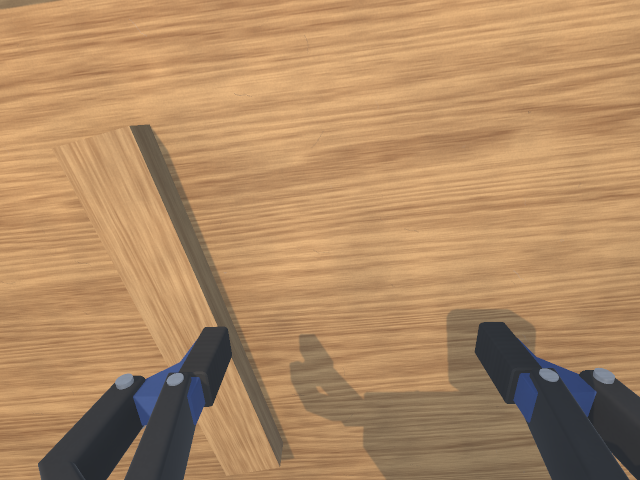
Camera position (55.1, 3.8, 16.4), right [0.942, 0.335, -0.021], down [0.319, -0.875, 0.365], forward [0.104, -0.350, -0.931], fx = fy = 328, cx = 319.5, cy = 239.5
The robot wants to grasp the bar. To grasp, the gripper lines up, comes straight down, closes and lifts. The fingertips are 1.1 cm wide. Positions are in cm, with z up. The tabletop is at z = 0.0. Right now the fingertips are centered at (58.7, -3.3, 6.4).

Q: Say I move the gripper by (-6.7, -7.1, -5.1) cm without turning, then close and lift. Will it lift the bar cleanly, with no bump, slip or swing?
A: Yes.

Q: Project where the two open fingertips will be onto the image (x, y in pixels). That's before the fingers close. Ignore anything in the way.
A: (111, 345) and (269, 342)

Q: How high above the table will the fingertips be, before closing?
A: 1.3 cm
